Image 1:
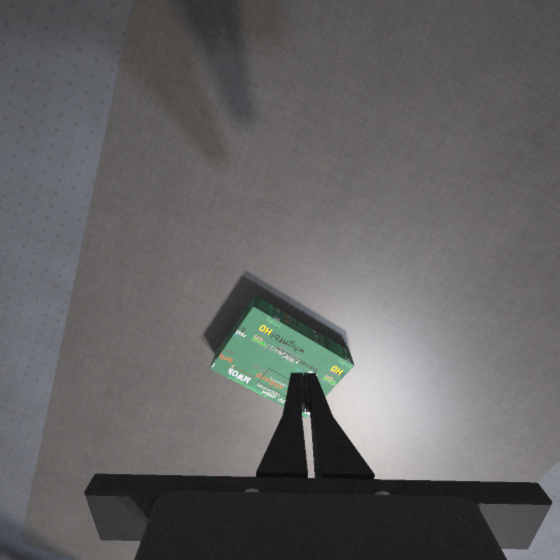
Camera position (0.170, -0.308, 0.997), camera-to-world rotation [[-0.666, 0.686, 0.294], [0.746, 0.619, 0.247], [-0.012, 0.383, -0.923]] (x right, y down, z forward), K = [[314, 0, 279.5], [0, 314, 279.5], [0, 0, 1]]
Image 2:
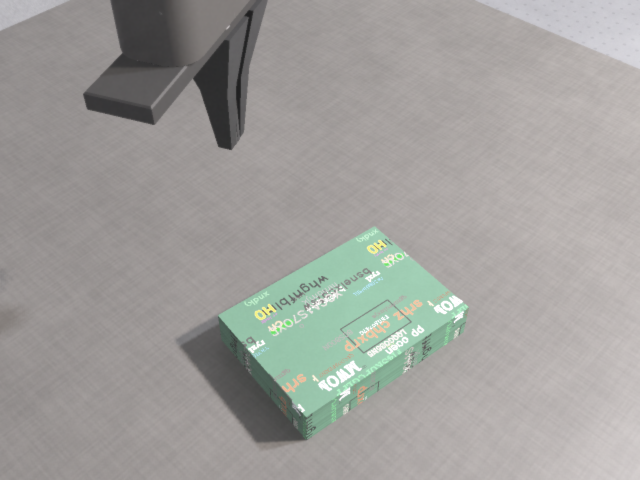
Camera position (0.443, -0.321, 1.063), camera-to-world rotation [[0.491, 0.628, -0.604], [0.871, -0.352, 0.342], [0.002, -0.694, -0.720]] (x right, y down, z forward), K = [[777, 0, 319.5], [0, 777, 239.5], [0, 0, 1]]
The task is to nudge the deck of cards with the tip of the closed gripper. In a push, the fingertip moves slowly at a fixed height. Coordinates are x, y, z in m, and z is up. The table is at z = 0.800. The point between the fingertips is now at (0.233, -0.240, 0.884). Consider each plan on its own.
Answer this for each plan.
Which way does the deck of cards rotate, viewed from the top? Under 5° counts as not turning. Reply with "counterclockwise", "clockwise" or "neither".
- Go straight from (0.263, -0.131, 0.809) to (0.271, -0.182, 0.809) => neither
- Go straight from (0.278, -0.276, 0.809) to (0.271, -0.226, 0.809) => clockwise
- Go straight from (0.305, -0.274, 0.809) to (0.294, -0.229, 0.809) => counterclockwise
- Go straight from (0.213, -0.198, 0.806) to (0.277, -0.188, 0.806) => clockwise
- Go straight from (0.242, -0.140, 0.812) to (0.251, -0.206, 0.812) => counterclockwise
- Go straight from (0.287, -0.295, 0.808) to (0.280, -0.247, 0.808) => neither
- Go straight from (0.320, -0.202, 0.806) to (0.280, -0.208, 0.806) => counterclockwise
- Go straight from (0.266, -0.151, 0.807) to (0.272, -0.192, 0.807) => neither
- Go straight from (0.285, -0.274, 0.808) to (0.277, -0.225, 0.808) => neither
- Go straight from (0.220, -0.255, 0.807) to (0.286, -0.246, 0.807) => counterclockwise
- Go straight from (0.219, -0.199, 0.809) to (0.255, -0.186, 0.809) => clockwise
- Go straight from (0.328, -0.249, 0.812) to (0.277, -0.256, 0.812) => clockwise
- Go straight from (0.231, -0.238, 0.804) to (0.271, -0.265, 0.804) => counterclockwise
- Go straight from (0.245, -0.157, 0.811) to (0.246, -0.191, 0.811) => counterclockwise
